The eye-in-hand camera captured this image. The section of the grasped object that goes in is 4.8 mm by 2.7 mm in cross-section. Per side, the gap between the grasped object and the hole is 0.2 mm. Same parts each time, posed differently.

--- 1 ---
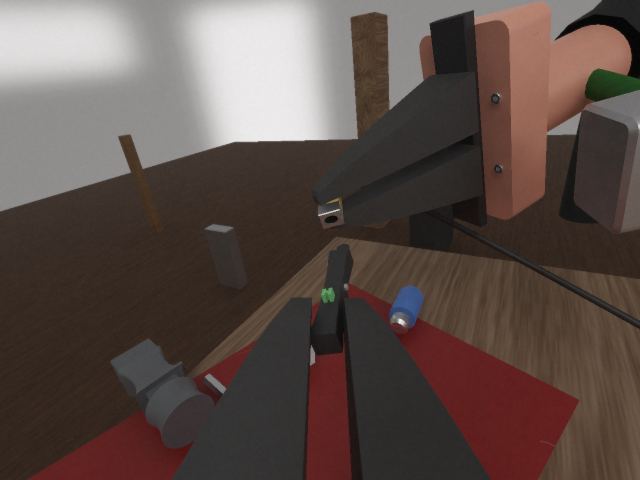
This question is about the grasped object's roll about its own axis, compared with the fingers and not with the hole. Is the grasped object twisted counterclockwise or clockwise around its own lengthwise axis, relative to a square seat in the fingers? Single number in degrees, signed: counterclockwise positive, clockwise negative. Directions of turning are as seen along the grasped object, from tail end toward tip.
19
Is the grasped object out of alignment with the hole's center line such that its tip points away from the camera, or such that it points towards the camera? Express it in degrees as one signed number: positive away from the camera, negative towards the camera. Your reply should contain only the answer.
3
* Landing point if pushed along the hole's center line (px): [341, 228]

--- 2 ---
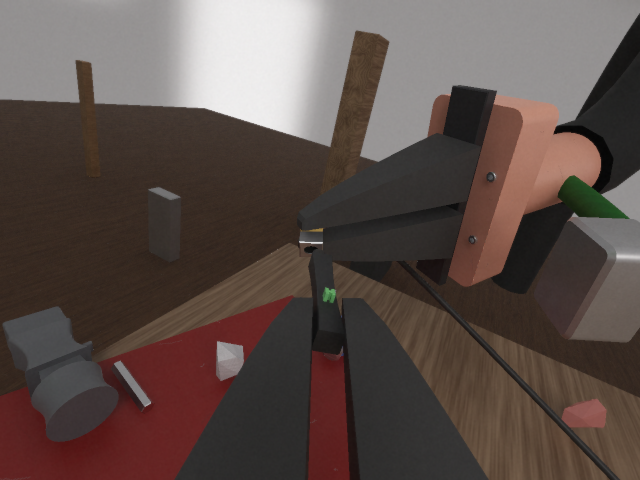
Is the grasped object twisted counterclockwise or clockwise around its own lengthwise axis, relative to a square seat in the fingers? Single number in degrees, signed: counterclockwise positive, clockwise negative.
-15
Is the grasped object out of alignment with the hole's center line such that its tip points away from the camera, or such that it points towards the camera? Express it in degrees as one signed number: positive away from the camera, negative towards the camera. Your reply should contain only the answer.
6
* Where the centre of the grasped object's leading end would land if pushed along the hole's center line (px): [319, 249]

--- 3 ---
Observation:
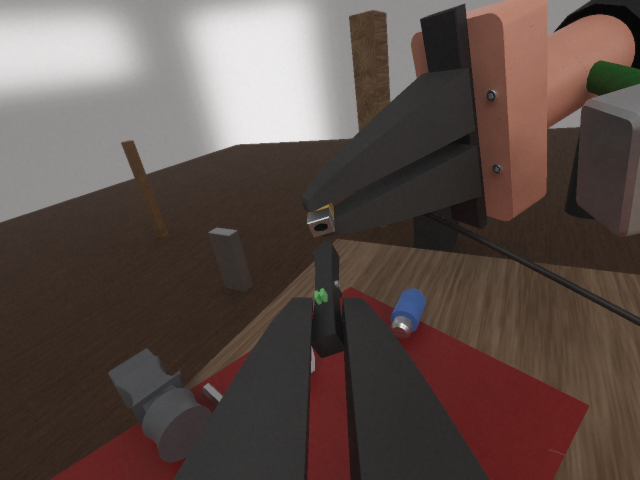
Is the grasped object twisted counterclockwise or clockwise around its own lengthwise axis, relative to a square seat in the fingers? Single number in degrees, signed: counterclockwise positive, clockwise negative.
28
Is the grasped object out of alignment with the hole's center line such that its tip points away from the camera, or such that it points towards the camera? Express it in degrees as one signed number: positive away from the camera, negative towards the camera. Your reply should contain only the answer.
0
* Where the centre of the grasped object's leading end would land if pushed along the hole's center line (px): [326, 234]

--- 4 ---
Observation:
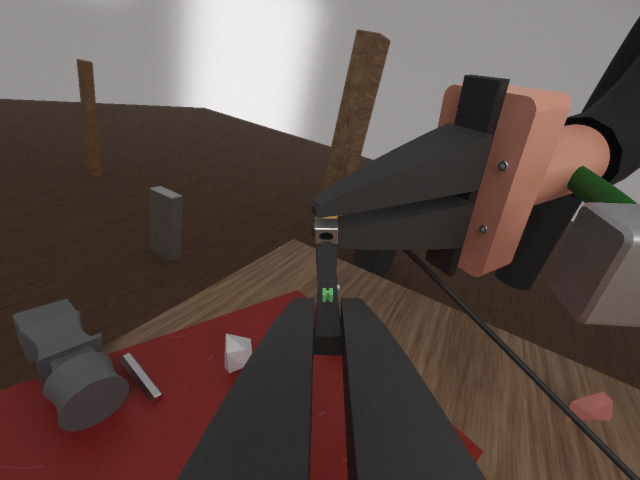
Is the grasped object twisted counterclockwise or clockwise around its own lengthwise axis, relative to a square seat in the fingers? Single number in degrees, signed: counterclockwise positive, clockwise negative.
0
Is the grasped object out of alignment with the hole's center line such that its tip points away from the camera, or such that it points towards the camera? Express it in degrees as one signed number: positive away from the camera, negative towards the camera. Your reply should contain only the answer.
0
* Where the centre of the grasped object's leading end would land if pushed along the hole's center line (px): [326, 236]

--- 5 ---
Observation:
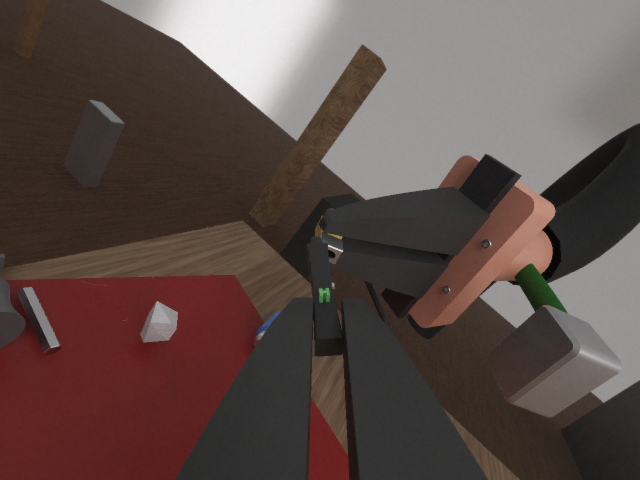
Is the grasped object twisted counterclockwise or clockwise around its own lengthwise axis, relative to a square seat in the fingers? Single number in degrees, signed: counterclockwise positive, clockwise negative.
0
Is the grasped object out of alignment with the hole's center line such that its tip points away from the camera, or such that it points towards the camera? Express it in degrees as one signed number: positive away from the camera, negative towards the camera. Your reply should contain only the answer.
-3
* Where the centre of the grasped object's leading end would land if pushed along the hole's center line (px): [315, 239]

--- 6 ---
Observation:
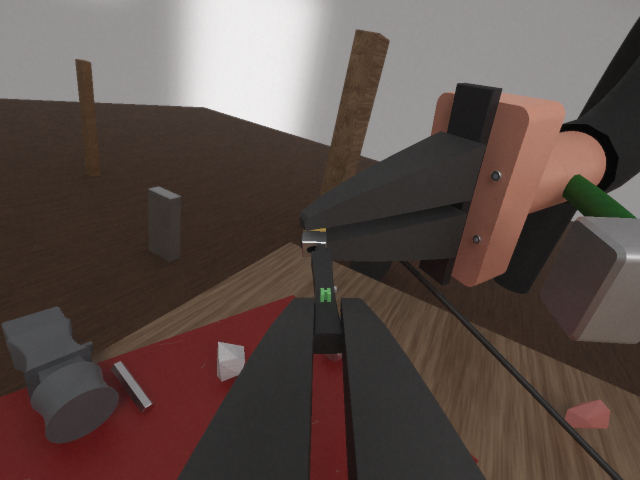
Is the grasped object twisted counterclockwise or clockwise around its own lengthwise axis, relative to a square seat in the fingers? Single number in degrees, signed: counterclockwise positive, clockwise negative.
0
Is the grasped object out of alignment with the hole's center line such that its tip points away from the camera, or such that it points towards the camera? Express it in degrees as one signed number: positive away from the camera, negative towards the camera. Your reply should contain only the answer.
4
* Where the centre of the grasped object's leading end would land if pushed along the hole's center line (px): [320, 248]

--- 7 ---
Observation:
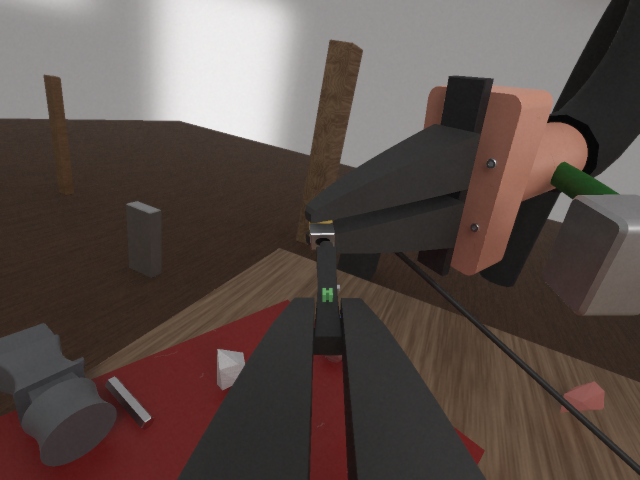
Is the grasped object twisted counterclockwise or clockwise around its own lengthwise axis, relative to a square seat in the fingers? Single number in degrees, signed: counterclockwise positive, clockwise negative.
1
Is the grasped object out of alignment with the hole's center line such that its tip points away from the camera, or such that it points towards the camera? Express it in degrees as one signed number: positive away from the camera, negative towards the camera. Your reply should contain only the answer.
-1
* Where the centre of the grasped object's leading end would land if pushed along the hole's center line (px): [326, 241]

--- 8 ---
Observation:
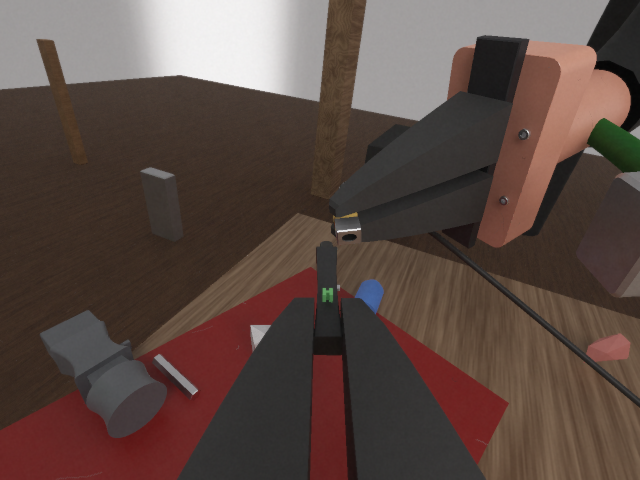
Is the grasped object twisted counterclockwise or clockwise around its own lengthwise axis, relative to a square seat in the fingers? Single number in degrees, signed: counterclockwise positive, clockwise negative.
0
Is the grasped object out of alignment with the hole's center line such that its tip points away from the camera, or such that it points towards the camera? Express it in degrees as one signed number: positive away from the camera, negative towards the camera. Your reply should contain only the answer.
7
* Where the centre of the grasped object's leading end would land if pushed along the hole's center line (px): [326, 242]
